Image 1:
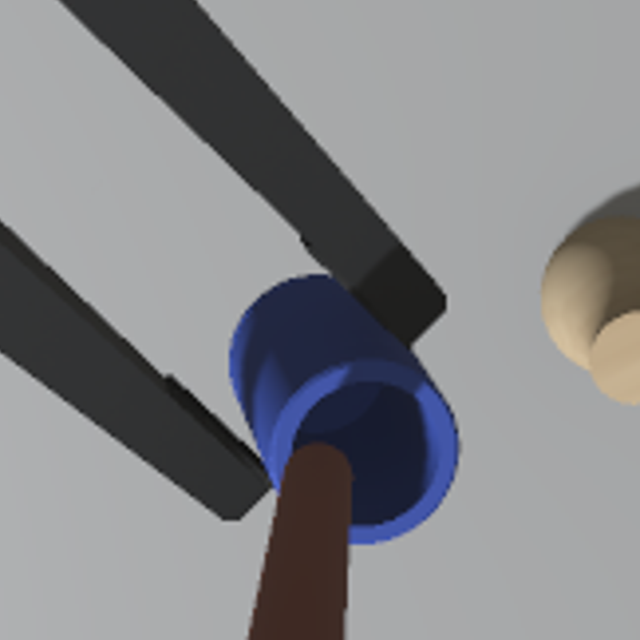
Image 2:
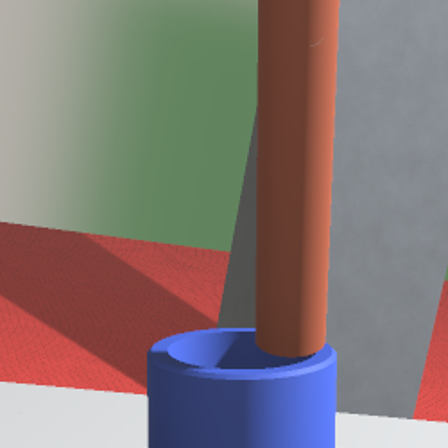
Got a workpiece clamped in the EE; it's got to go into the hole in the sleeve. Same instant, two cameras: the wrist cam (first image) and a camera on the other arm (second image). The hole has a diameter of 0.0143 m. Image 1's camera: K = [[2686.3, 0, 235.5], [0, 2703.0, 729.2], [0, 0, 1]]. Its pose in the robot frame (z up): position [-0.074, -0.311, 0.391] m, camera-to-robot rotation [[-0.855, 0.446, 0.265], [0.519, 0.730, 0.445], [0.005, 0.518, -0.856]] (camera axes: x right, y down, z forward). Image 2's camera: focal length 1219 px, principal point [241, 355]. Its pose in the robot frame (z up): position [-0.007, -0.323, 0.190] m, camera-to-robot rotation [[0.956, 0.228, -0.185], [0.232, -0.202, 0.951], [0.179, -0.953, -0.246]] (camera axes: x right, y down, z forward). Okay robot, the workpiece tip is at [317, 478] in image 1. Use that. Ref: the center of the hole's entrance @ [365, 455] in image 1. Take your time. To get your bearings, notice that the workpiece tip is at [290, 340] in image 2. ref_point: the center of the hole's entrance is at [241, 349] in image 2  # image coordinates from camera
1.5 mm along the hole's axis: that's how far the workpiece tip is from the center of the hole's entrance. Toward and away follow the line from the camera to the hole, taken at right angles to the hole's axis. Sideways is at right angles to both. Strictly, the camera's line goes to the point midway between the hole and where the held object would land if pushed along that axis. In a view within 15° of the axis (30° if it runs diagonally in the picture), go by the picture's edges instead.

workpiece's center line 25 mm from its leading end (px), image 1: [311, 523]

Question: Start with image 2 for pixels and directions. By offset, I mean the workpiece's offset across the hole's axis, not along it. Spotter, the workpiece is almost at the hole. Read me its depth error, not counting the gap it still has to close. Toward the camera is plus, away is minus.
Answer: +2.2 mm
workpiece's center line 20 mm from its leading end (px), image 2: [295, 134]
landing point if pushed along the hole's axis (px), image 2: [289, 355]
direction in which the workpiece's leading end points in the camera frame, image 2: [0.00, 0.88, 0.48]
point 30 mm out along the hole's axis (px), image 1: [424, 564]

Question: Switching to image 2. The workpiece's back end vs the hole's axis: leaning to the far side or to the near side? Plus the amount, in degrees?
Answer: near side, 14°

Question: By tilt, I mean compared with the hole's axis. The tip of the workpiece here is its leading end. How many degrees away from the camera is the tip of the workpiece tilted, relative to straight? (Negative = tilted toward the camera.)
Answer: 14°

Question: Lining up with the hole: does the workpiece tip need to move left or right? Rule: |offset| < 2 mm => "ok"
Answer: left
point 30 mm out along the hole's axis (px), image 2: [242, 24]
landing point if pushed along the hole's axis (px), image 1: [315, 473]
